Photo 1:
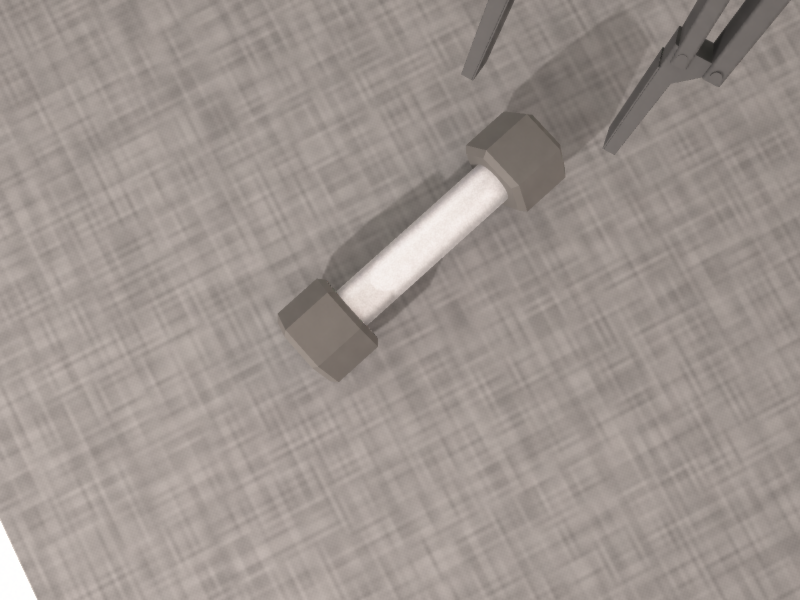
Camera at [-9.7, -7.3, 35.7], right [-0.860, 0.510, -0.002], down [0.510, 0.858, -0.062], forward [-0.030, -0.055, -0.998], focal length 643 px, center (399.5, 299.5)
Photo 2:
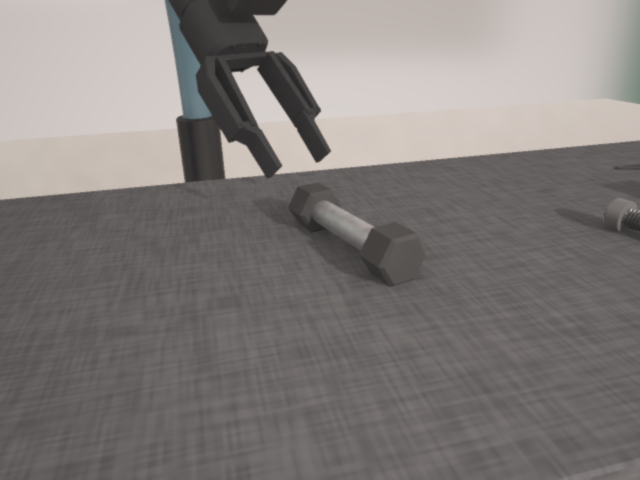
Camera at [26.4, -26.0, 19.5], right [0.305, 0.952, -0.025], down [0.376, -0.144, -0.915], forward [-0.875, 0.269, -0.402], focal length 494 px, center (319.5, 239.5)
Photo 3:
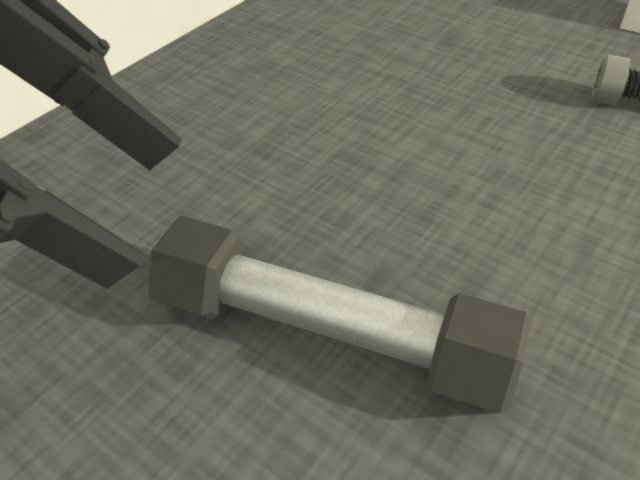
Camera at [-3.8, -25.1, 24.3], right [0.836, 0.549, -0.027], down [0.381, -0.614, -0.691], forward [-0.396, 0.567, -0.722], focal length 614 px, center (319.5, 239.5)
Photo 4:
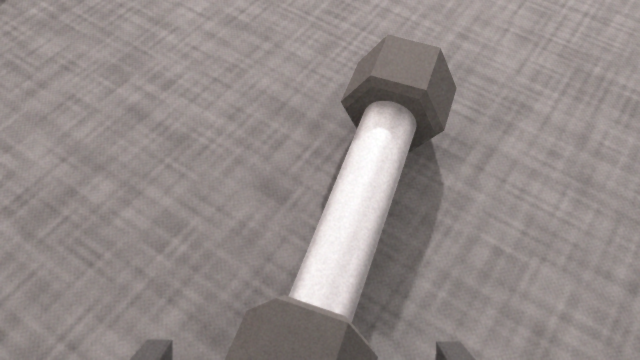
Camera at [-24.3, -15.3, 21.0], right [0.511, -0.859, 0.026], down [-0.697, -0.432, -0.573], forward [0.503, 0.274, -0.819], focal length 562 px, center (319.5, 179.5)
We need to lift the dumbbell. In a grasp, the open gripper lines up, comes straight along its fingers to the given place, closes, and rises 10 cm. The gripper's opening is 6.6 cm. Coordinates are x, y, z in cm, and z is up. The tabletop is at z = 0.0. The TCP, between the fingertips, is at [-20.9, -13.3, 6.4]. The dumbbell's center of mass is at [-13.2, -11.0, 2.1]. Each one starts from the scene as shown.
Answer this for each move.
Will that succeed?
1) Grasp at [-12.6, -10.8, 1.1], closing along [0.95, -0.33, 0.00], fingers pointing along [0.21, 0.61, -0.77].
No
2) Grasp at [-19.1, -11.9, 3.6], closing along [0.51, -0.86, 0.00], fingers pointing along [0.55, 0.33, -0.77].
No
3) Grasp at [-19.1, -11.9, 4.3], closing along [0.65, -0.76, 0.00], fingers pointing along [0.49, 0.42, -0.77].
No
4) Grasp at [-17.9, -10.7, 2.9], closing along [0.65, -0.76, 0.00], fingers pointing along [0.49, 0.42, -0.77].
No
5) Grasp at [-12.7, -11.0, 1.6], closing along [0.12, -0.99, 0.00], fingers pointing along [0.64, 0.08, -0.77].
Yes
